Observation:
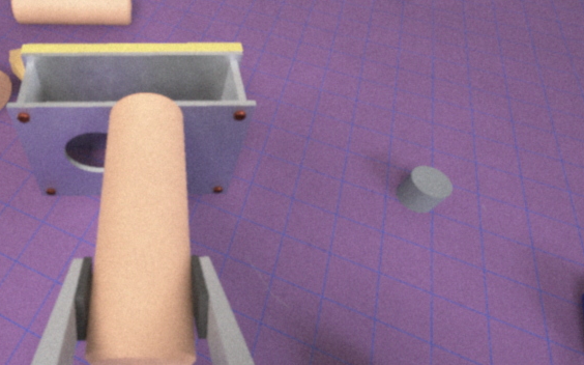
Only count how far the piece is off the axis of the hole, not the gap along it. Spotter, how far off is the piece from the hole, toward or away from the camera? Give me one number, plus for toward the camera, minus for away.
+28.4 mm

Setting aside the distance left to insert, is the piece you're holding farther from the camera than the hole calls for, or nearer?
Nearer

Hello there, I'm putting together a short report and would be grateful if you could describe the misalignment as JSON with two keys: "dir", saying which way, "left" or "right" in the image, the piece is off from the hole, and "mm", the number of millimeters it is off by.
{"dir": "right", "mm": 19.7}

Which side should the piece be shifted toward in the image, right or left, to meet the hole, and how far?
Left, 19.7 mm

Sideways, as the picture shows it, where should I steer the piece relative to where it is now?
Further left

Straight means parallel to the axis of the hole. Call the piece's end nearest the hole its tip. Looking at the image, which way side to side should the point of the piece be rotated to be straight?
Left
